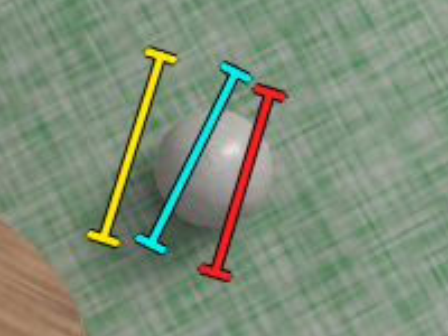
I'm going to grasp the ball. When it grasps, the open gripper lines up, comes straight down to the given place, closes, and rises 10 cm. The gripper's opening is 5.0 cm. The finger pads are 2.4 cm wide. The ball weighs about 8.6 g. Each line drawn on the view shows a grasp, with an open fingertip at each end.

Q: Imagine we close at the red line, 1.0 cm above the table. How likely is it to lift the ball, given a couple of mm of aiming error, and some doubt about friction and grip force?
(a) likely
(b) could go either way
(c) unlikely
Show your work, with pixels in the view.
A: Open fingertips: (215, 272) and (269, 92)
Way in: clear.
The fingers overlap it by 2.0 cm from their tips.
Width at the pads: 3.0 cm
Once gripped, the pads press on it head-on.
Weight: about 8.6 g
Center of mass: (213, 168), 0.6 cm horizontally from the middle of where it's gripped
The pads can hold that.
Answer: a
